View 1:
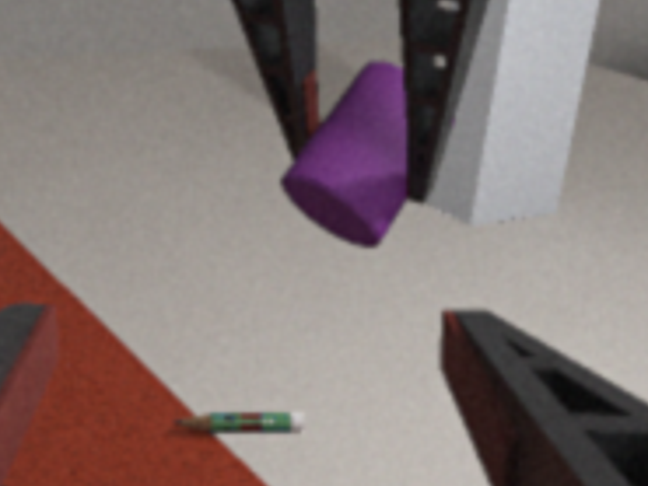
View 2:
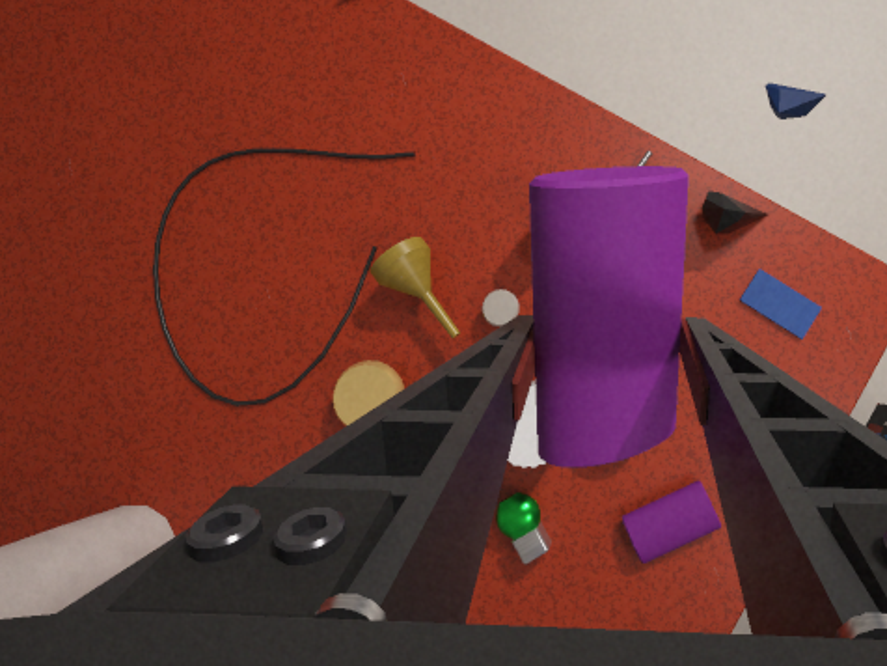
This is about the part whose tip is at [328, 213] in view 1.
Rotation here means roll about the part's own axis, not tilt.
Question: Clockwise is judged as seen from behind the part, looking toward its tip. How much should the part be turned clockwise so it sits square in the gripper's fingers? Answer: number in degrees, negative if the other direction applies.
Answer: 30
